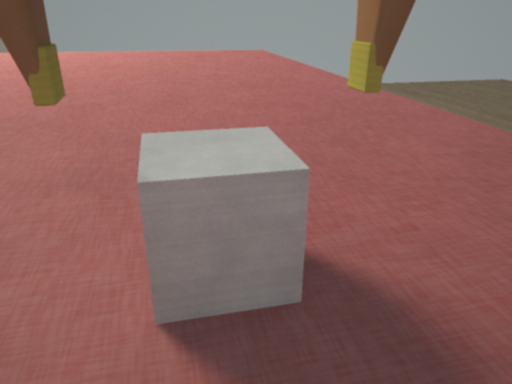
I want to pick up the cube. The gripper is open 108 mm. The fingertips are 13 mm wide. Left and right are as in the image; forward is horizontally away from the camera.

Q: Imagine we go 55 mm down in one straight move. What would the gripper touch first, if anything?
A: Nothing
